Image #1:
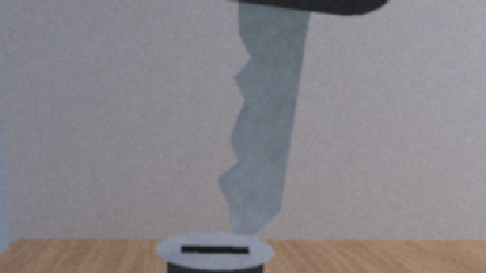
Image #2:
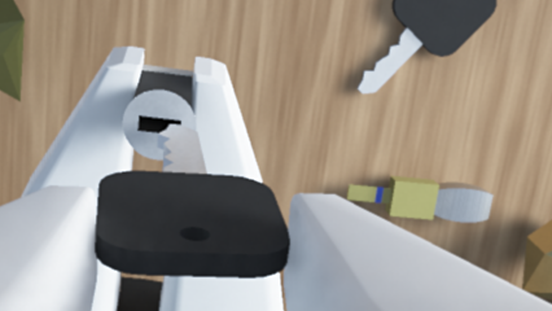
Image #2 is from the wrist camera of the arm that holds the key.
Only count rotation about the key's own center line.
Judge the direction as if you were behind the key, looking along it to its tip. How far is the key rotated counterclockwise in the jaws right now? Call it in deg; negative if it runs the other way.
-3
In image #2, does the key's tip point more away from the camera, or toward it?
Away
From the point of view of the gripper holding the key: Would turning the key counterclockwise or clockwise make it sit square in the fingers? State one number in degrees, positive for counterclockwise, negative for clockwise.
3
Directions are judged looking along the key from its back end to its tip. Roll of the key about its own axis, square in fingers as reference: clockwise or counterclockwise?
Clockwise
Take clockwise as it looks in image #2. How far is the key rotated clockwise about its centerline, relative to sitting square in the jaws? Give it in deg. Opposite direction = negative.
3
